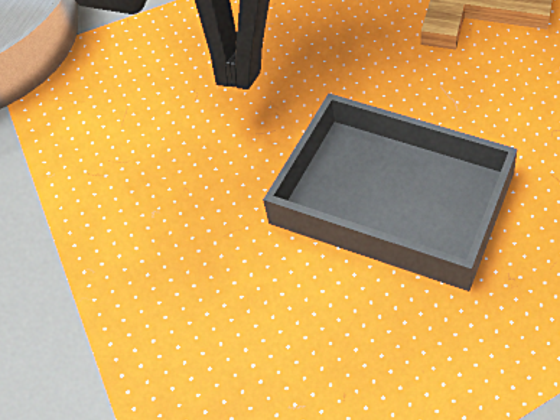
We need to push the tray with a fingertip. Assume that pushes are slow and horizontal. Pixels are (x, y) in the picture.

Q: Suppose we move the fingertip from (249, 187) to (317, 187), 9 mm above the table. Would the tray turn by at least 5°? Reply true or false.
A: false
